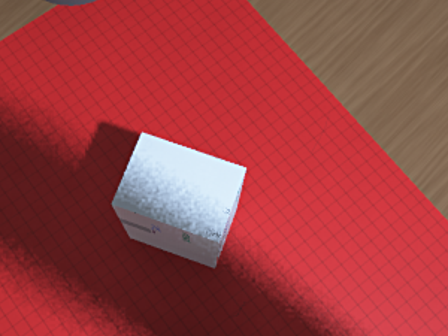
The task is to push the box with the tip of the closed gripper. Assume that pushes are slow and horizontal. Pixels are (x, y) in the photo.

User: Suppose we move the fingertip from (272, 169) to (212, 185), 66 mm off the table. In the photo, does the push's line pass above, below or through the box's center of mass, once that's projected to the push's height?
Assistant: Through it

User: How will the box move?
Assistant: It slides along with almost no turn.
